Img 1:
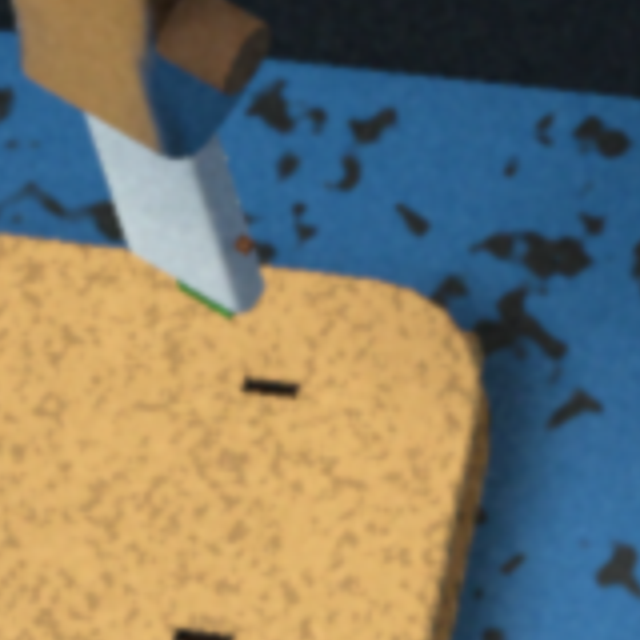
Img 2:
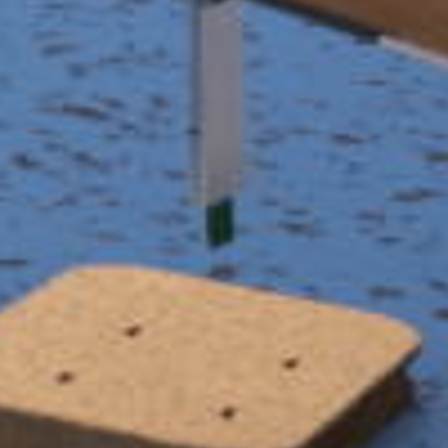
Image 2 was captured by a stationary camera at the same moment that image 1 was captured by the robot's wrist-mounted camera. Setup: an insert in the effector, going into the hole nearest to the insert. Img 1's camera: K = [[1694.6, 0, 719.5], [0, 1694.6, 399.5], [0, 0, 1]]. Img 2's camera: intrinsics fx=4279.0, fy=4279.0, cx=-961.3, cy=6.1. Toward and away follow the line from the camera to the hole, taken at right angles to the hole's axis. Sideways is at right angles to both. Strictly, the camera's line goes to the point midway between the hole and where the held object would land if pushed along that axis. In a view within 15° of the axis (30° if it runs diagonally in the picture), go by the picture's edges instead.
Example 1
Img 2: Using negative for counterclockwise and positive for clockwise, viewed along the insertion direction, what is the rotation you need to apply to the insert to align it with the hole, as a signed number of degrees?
-21°

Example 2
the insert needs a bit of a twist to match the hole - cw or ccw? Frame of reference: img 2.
ccw

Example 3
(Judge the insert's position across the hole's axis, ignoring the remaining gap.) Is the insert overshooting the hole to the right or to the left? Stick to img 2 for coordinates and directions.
left

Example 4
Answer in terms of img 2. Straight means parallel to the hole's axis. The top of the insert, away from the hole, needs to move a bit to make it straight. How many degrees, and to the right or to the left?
8° to the right

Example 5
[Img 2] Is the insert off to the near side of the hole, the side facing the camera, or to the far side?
near

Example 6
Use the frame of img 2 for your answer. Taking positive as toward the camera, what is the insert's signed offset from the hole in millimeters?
+1 mm

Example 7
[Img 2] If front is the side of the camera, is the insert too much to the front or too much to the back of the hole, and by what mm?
Too much to the front, 1 mm.

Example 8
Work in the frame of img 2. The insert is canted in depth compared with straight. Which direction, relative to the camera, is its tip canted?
Away from the camera

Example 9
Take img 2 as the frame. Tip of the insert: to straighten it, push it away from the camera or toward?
Toward

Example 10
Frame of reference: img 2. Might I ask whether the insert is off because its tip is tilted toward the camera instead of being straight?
No
